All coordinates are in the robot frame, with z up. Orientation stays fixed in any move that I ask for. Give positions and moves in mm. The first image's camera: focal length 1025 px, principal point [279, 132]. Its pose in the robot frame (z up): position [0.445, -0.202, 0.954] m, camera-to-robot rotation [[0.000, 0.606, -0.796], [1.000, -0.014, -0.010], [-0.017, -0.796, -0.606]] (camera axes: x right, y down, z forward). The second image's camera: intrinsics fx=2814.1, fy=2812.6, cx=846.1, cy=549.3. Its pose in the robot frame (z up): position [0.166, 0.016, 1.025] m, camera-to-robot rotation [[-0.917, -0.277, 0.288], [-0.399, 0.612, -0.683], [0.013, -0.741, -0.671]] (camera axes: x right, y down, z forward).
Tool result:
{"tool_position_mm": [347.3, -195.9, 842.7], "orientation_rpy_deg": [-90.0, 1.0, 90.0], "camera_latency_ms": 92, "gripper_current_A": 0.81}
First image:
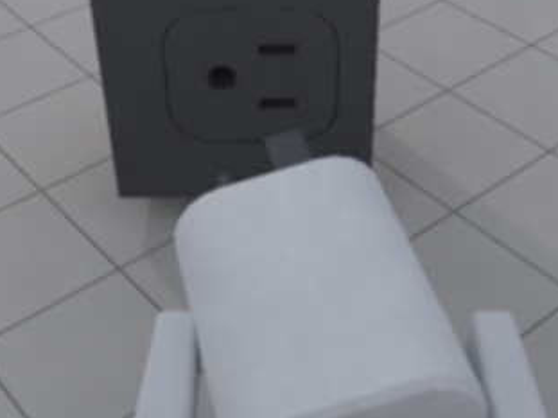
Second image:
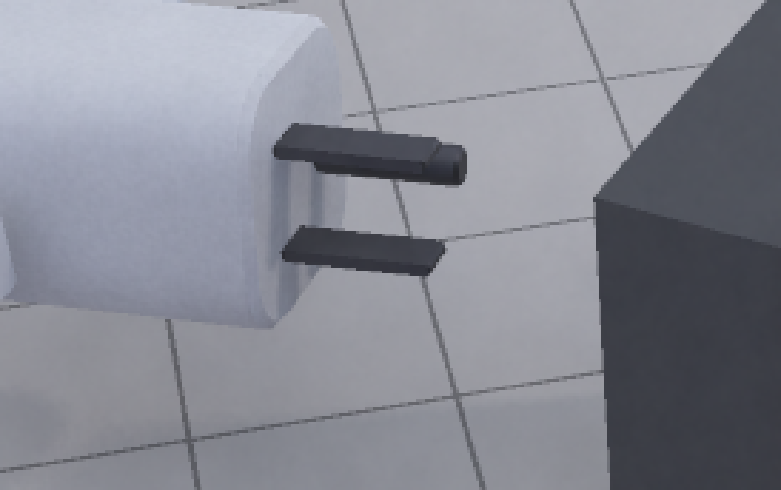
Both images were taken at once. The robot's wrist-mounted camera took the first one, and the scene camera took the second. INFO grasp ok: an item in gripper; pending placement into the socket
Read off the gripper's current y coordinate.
-195.9 mm

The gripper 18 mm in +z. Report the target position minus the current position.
[0.0, 0.0, 18.0]

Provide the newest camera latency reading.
92 ms

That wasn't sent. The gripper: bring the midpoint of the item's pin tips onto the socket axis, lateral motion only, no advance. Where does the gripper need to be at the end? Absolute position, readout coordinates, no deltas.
[347.3, -198.0, 841.0]
